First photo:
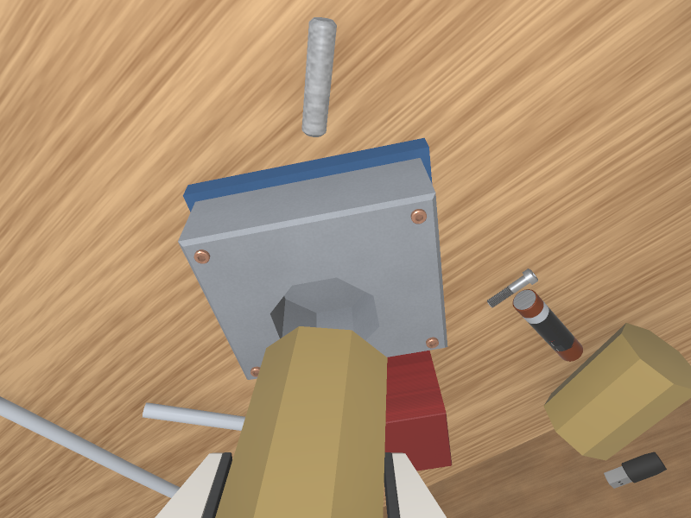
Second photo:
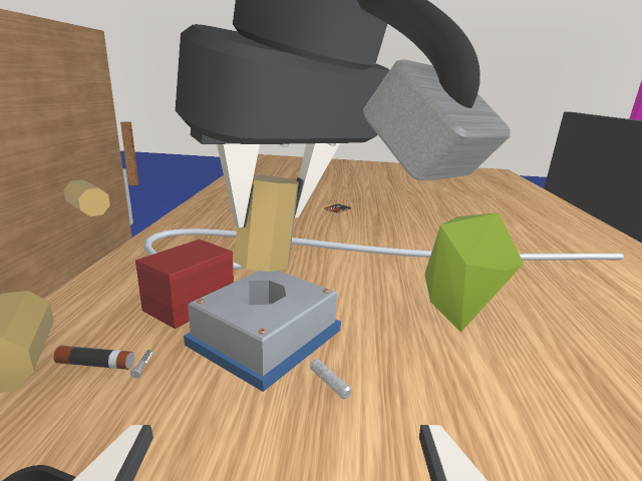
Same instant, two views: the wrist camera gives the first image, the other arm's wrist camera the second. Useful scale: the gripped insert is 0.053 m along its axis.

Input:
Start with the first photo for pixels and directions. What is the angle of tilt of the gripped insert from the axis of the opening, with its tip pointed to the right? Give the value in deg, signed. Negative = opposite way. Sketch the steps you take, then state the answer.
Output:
Tip at [326, 368]
30 mm back along its center line: [310, 472]
If it were straight, that would be at [328, 470]
The difference has a component of 18.5 px to the left
At about 4.3 px/mm, that's 18.5 / 4.3 = 4.3 mm
Its rear end leans asin(4.3 / 30) = 8° that way, so its tip points to the right
So: 8
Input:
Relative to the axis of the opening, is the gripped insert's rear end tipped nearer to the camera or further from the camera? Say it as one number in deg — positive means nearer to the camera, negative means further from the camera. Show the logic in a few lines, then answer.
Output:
Tip at [326, 368]
30 mm back along its center line: [310, 472]
If it were straight, that would be at [328, 470]
The difference has a component of 2.0 px further from the camera
At about 2.25 px/mm, that's 2.0 / 2.25 = 0.9 mm
Its rear end leans asin(0.9 / 30) = 2° that way, so its tip points nearer to the camera
So: -2
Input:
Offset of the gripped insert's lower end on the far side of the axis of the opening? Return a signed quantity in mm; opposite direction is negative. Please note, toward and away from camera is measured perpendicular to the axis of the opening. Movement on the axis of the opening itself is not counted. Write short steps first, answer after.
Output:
The first photo: tip at [326, 368], opening at [325, 320]
The second photo: tip at [262, 262], opening at [259, 291]
Let g be the gap along the axis, d the offset away from the first photo's camera, and s the offset to the right in the first photo
s ≈ -0.1 mm
In the first photo it looks 13.7 mm out along the axis: 0.7 g + 0.72 d = 13.7
In the second photo it looks 1.8 mm across the axis (right is positive): -0.57 d - 0.82 s = 1.8
Solving: g = 22.7 mm, d = -3.0 mm
So: -3.0
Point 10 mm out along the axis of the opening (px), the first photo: [326, 342]
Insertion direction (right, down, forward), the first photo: [-0.05, -0.59, 0.80]
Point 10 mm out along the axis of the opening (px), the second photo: [259, 278]
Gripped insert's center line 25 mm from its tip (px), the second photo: [265, 224]
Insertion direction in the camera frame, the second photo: [-0.05, 0.92, 0.38]
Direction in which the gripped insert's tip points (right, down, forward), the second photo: [-0.13, 0.96, 0.26]
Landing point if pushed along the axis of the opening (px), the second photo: [262, 293]
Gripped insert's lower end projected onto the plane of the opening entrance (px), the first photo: [325, 313]
